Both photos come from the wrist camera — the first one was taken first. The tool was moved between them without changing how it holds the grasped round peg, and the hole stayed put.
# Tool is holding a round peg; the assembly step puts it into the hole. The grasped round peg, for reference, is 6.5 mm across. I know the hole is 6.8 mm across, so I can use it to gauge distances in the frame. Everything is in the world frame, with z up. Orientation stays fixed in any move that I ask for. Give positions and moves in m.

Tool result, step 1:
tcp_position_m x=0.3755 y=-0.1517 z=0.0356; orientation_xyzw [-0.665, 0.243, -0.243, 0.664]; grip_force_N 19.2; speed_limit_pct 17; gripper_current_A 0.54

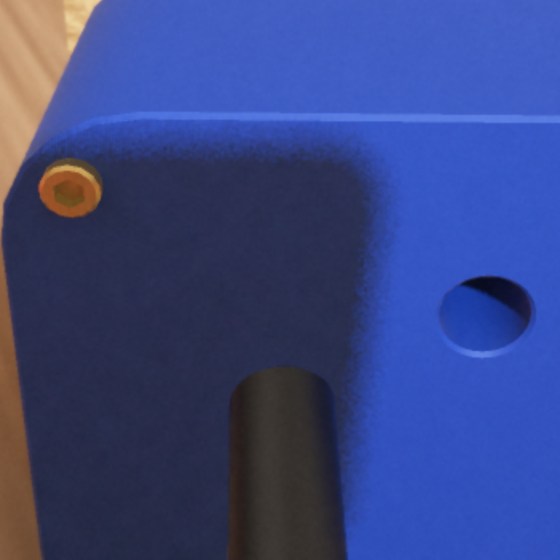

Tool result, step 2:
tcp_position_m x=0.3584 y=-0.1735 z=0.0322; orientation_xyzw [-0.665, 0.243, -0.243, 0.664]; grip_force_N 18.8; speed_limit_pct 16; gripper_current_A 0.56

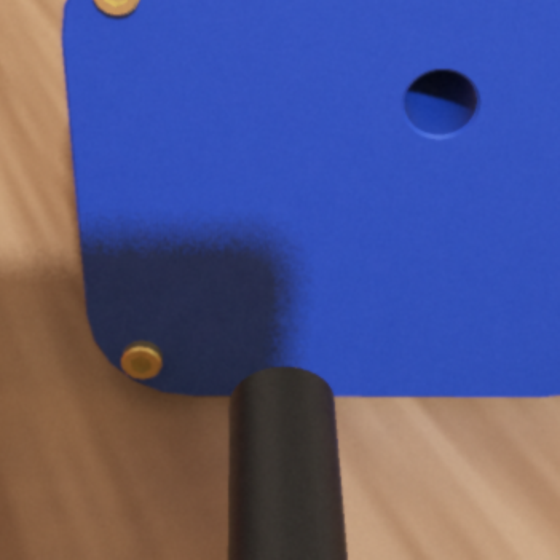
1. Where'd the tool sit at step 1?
x=0.3755 y=-0.1517 z=0.0356

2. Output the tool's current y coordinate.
-0.1735

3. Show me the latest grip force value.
18.8 N

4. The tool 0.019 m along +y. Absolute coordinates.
x=0.3584 y=-0.1545 z=0.0322
